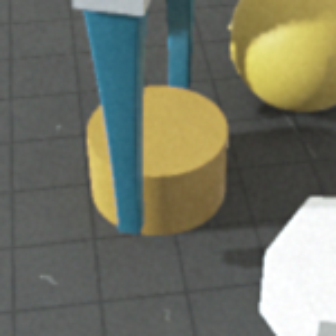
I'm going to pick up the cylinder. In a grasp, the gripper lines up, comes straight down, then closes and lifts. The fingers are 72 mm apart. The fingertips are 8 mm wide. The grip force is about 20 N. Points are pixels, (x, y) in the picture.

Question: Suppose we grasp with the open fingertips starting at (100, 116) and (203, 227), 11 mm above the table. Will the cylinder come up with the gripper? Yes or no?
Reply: Yes
